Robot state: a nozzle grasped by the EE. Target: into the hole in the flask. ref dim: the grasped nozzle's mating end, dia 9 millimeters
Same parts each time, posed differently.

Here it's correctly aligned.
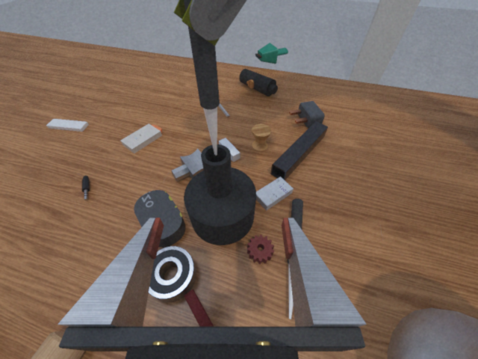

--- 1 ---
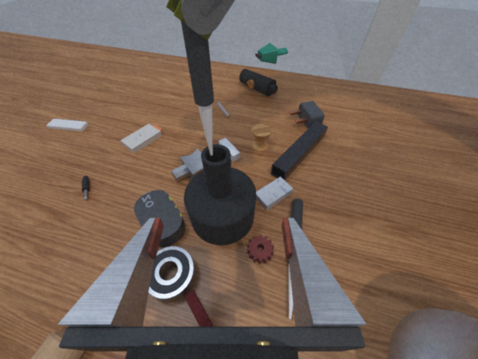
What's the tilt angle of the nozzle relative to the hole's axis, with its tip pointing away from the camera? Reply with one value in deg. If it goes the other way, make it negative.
-3

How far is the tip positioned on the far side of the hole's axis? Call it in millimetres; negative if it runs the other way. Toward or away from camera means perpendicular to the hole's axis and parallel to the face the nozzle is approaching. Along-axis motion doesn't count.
-1.3

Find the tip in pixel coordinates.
(211, 154)

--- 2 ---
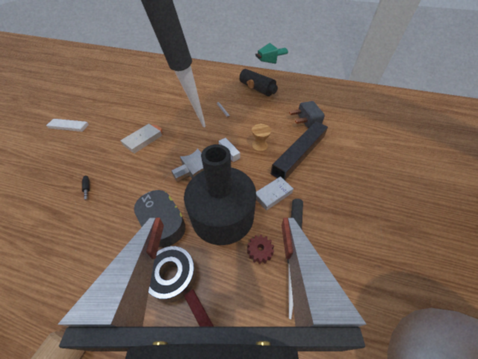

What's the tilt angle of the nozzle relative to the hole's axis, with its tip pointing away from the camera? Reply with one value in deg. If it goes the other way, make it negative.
5

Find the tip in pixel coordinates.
(204, 126)

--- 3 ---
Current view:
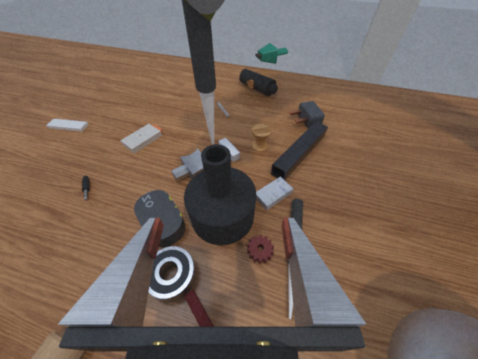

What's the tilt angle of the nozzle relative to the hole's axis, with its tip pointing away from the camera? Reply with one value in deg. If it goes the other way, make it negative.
0

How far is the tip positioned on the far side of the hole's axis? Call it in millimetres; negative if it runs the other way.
1.9

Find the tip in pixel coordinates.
(213, 143)

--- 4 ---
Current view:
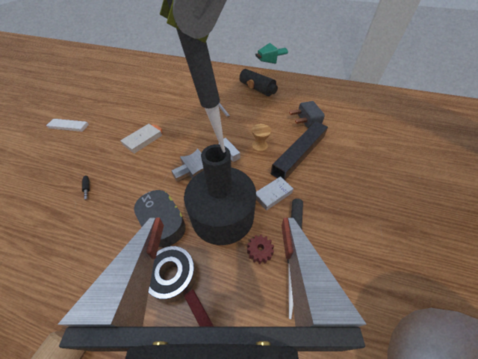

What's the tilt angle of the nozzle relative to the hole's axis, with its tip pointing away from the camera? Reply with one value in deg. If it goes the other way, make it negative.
2

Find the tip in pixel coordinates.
(224, 151)

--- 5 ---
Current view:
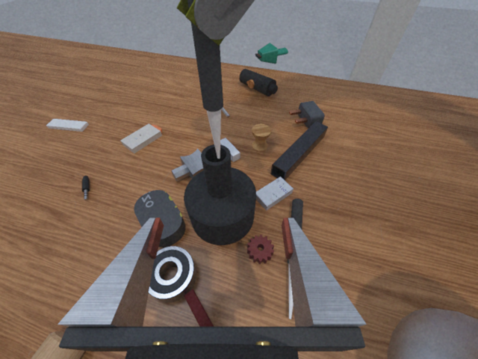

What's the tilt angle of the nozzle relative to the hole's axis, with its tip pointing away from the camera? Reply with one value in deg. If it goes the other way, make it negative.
0

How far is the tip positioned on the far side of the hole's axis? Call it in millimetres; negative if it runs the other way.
-6.6

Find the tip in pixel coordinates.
(218, 157)

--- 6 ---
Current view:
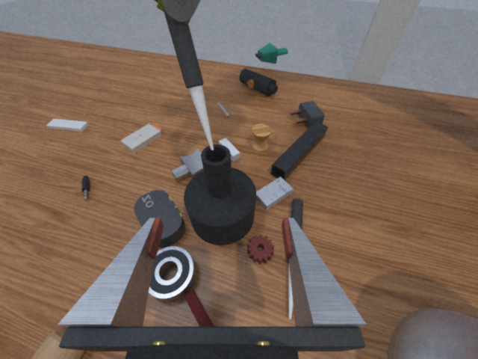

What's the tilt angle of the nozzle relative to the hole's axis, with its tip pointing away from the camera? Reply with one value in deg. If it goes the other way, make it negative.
-30

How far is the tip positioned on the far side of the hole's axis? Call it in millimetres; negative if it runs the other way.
-3.9

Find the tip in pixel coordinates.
(212, 149)

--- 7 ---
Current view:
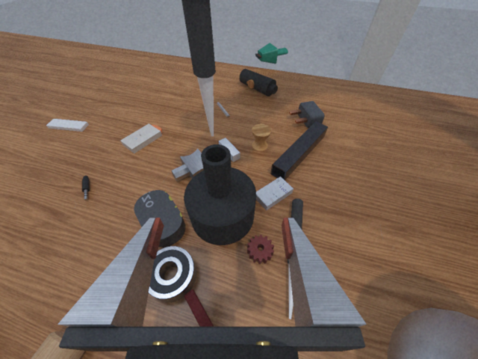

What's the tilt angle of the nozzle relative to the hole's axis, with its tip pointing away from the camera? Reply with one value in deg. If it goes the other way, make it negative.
0

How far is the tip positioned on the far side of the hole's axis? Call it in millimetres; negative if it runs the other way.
-1.8

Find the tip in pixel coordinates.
(212, 135)
